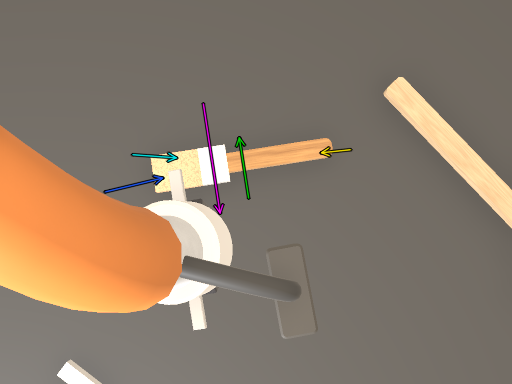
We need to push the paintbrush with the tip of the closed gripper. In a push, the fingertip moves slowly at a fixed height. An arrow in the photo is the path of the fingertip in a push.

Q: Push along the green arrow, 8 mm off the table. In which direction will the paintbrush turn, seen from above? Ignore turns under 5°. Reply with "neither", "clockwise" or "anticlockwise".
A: anticlockwise
